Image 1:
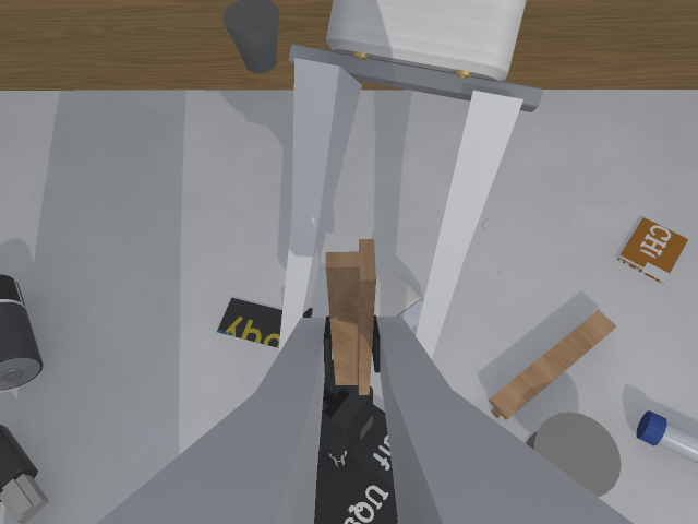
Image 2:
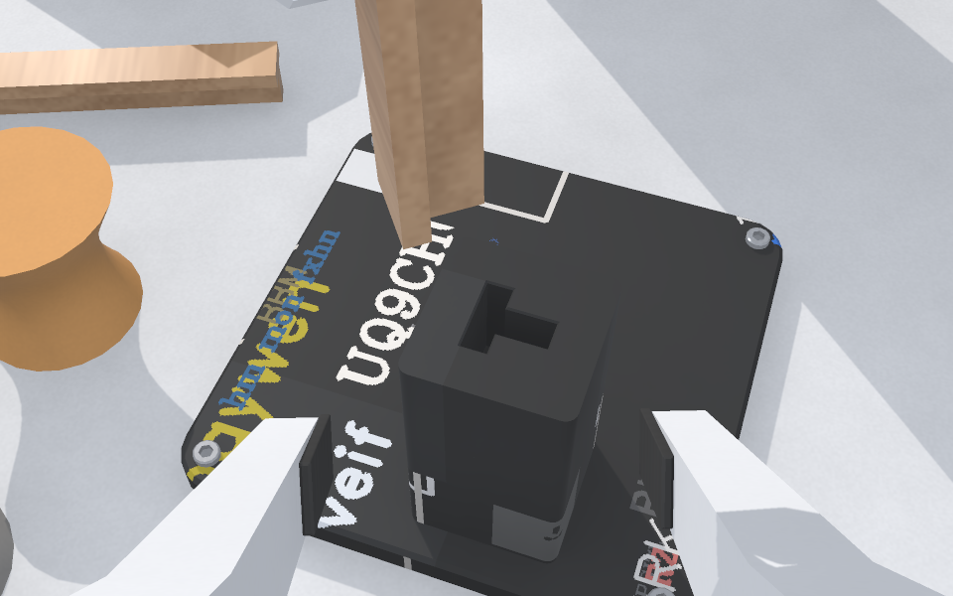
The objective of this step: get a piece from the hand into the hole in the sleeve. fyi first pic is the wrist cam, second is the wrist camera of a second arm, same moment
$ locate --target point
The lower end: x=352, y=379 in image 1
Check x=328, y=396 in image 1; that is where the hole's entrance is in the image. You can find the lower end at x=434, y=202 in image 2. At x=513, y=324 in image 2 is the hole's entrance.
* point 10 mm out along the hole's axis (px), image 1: x=326, y=387
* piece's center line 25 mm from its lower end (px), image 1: x=351, y=346
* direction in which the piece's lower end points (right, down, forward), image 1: [0.01, 0.55, 0.83]
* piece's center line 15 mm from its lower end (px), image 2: x=428, y=111
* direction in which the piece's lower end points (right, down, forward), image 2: [0.01, 0.56, 0.83]
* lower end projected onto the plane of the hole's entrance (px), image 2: x=439, y=327
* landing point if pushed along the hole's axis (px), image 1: x=354, y=402

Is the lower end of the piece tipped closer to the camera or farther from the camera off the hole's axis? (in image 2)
farther

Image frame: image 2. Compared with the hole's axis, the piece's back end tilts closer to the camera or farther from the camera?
closer

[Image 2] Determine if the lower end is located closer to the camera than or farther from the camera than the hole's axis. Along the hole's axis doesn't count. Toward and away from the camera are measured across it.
closer

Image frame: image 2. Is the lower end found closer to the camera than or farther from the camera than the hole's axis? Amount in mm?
0.7 mm closer

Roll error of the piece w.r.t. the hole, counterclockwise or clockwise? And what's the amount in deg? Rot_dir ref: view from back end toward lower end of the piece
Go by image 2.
38° counterclockwise

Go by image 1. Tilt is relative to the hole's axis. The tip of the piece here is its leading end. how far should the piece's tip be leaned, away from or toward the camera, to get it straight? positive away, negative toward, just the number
+2°

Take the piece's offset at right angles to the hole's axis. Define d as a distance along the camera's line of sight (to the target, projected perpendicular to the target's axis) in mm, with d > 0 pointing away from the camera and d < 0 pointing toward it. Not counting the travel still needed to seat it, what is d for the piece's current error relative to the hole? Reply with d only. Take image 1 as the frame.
-3.9

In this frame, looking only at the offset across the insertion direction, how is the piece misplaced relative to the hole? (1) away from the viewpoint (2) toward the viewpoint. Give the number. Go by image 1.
2
